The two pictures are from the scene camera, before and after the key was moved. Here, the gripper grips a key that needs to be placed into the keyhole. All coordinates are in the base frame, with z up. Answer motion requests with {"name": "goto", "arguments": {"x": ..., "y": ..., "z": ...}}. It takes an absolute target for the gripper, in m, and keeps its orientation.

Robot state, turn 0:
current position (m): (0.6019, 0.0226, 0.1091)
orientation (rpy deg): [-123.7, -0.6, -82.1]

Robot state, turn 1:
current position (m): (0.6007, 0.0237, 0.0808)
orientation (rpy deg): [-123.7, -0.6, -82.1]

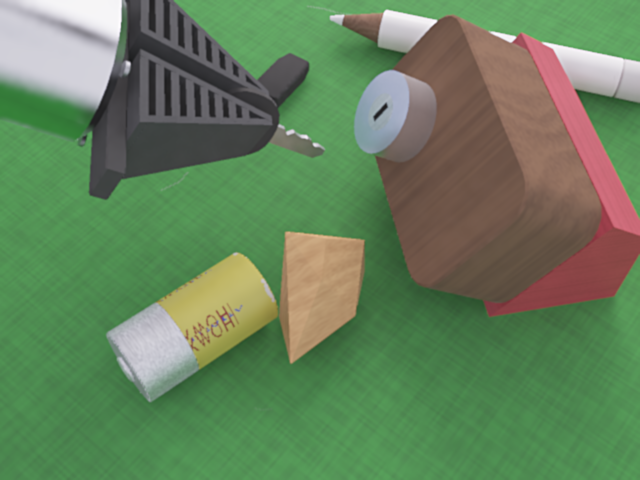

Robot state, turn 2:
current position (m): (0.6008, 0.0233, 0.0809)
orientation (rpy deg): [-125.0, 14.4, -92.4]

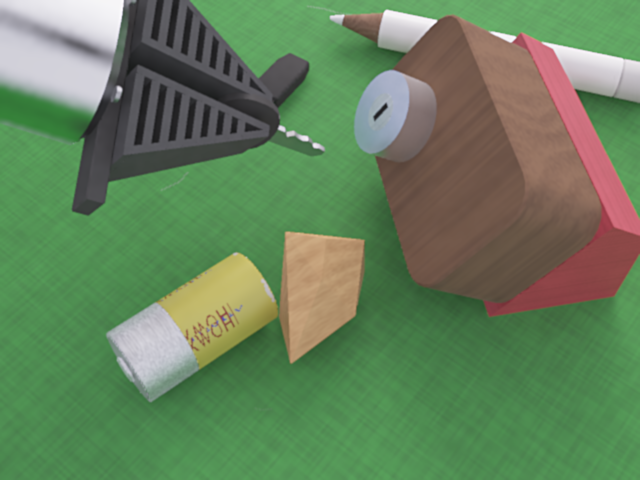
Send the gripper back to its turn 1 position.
{"name": "goto", "arguments": {"x": 0.6007, "y": 0.0237, "z": 0.0808}}
